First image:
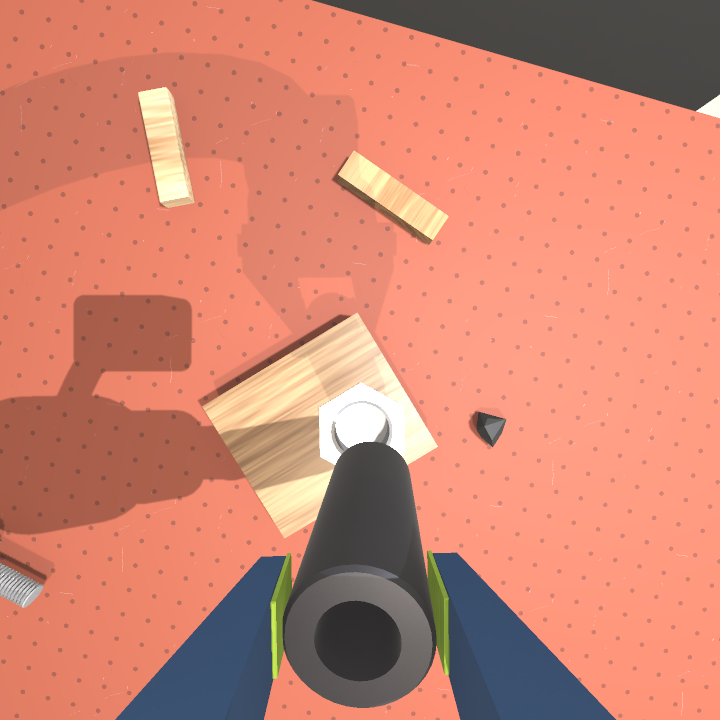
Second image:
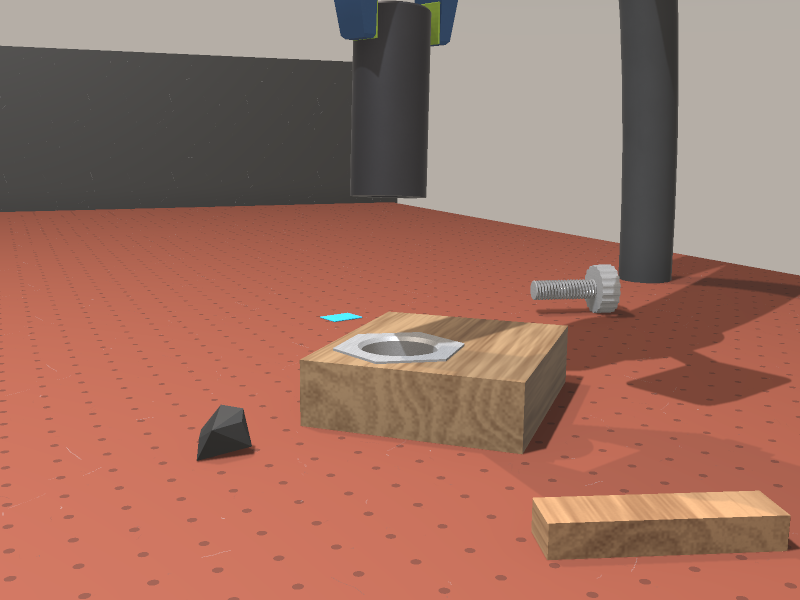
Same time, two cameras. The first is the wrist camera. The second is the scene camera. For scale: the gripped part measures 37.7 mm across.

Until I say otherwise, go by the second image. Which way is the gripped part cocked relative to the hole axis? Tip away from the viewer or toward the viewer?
toward

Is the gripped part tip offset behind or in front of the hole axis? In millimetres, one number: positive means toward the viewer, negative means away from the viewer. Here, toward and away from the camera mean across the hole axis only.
-2

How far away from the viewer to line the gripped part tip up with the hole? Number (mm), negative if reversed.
-2

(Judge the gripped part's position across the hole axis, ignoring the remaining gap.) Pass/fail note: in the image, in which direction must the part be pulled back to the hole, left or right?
Right

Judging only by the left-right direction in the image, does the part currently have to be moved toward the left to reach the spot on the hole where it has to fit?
No

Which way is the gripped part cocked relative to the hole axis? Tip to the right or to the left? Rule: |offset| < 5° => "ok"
ok

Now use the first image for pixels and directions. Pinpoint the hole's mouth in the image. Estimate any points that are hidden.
[361, 431]

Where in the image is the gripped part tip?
[371, 479]

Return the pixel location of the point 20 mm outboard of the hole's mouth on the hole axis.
[362, 438]

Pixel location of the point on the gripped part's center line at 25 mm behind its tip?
[369, 504]

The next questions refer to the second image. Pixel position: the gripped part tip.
[388, 196]

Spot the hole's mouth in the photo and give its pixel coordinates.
[399, 345]

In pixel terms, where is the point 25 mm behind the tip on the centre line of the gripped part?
[389, 145]

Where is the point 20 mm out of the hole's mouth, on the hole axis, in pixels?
[400, 306]

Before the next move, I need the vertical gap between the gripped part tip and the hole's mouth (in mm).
75

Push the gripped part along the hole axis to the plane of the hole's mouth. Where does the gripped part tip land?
[387, 344]

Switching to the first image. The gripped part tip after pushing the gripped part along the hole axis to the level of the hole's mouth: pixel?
[366, 440]
